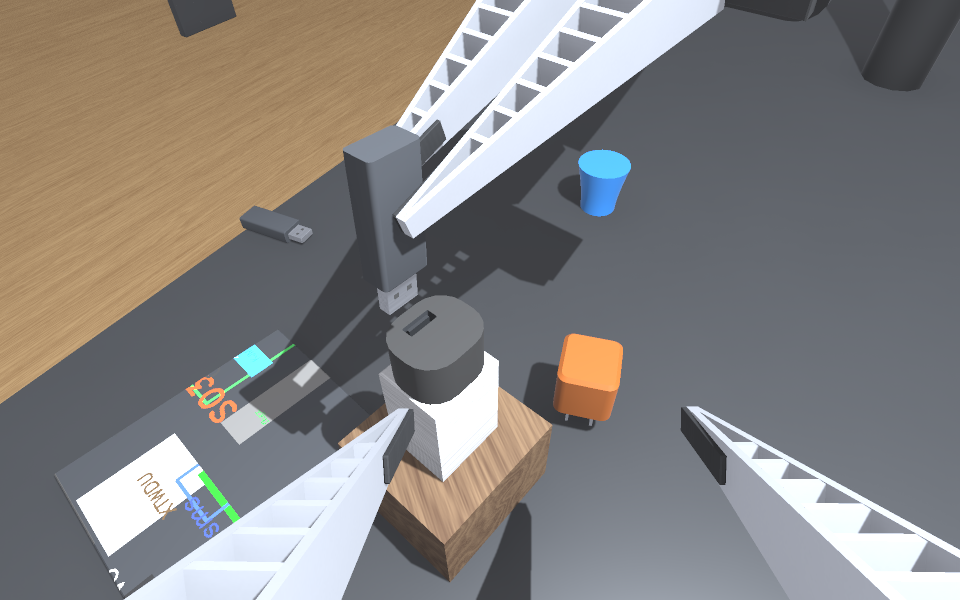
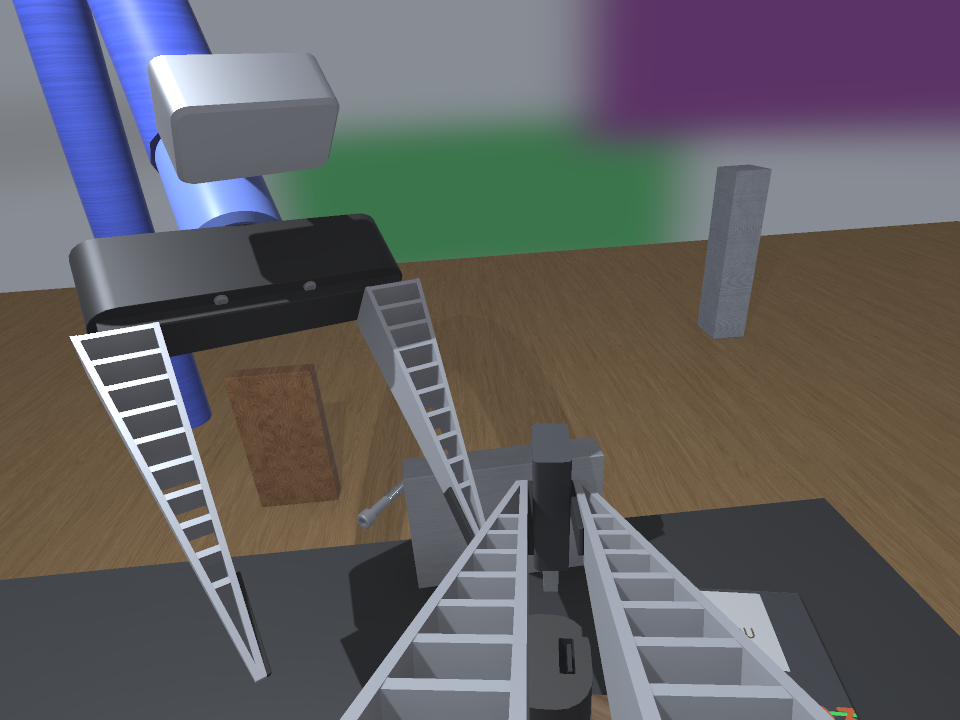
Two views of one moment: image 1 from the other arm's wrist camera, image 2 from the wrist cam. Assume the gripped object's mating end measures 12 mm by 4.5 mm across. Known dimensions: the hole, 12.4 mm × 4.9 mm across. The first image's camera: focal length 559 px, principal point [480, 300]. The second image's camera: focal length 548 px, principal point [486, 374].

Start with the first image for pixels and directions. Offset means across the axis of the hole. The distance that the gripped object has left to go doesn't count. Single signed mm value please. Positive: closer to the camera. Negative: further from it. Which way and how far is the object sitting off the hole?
11

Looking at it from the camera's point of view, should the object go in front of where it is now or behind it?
behind

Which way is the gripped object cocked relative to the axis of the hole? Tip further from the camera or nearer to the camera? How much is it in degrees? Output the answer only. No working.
Nearer, 2 degrees

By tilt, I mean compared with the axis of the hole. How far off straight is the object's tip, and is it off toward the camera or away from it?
2°, toward the camera

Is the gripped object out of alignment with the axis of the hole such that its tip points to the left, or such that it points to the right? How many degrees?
Left, 2 degrees

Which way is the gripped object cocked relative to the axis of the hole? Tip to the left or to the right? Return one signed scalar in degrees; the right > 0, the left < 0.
-2
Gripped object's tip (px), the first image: [399, 301]
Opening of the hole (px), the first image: [419, 323]
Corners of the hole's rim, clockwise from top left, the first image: [401, 329], [427, 309], [437, 316], [411, 336]
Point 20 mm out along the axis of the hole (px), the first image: [414, 282]
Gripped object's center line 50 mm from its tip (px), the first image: [383, 154]
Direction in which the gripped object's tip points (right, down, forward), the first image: [-0.02, 0.72, 0.69]
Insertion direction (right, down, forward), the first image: [0.01, 0.69, 0.73]
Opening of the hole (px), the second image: [566, 655]
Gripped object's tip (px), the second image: [549, 576]
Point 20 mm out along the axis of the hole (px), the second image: [567, 611]
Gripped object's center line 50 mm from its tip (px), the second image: [550, 450]
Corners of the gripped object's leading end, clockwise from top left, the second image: [542, 560], [556, 561], [558, 592], [543, 591]
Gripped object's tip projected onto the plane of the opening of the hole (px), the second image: [550, 625]
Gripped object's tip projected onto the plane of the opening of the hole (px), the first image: [407, 348]
